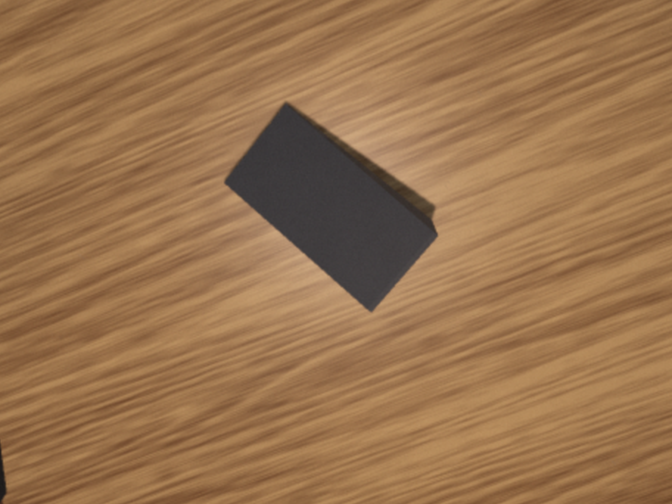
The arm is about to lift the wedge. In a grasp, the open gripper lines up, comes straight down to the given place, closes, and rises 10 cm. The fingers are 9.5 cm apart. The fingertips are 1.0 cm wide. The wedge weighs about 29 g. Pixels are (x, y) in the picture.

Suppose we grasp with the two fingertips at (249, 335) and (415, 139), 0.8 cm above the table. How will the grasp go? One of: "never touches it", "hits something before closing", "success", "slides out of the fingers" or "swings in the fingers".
success
